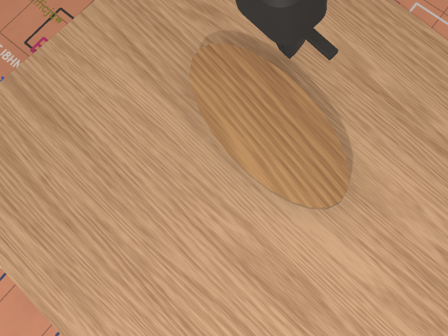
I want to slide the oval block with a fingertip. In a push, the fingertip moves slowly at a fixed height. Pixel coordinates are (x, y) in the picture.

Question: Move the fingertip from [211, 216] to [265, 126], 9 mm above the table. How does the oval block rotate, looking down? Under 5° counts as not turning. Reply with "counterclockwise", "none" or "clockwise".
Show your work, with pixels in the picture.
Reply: In the picture, it goes mostly up.
The center of mass is at [267, 123].
The push's line passes through the center of mass.
Pushing up, through the center of mass, slides it with almost no turn.
Answer: none
